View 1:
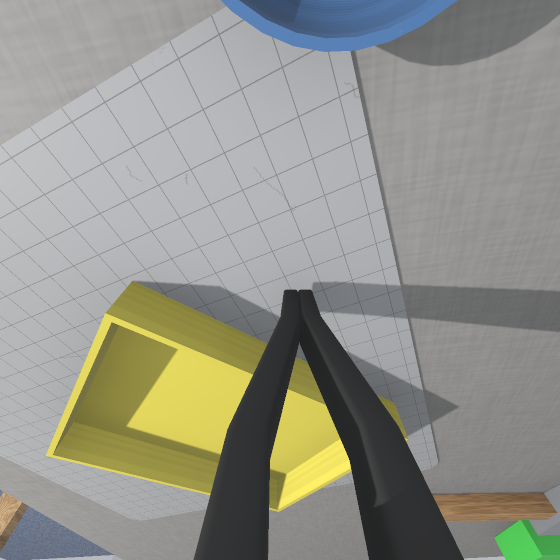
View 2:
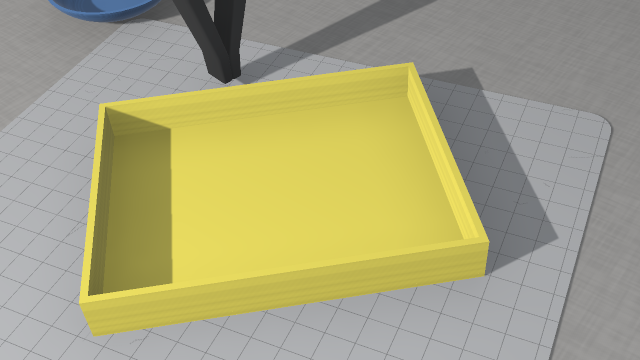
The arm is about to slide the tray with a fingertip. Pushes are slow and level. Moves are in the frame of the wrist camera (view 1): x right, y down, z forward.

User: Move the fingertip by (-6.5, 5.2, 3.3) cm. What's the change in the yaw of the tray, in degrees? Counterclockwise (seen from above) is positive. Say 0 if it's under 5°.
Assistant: 19

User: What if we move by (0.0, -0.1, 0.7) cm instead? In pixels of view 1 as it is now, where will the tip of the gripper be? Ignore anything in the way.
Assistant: (296, 302)
